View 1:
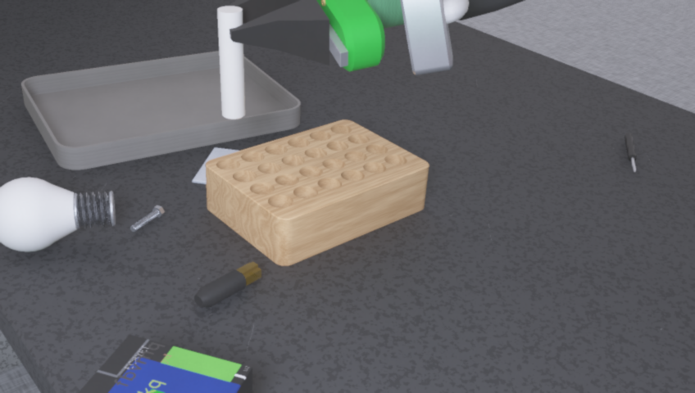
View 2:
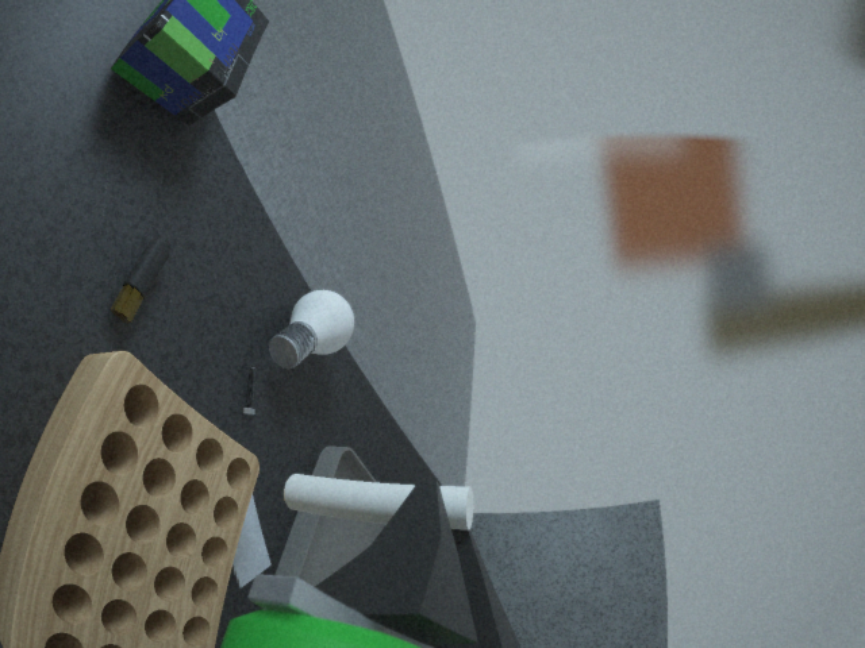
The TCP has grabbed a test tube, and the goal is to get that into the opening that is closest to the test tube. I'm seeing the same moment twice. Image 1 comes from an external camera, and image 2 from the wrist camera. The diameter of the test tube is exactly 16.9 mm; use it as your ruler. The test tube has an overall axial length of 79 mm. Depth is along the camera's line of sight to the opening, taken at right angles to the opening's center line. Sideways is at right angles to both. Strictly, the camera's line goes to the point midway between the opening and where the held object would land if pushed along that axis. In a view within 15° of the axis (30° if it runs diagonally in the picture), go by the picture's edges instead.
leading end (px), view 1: (233, 115)
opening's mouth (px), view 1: (228, 164)
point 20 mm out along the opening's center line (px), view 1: (227, 140)
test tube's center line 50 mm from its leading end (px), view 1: (231, 49)
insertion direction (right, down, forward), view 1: [-0.05, 0.86, 0.50]
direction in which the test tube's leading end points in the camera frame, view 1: [-0.04, 0.87, 0.49]
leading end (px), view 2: (293, 491)
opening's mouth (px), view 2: (238, 474)
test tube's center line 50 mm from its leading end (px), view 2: (397, 504)
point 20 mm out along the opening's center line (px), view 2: (266, 479)
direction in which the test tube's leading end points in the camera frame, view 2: [-0.97, 0.08, 0.24]
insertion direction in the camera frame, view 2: [-0.96, 0.09, 0.26]
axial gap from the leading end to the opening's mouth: 40.9 mm
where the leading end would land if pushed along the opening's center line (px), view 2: (233, 478)
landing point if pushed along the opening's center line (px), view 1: (234, 164)
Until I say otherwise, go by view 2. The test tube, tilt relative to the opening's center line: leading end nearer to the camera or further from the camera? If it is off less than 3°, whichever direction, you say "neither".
neither
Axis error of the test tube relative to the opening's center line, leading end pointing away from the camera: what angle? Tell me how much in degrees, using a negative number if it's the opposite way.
-1
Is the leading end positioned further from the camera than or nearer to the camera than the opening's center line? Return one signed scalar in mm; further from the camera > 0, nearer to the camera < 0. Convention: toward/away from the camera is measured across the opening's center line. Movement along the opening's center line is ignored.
-3.6
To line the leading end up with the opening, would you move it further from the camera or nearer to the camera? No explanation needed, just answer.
further
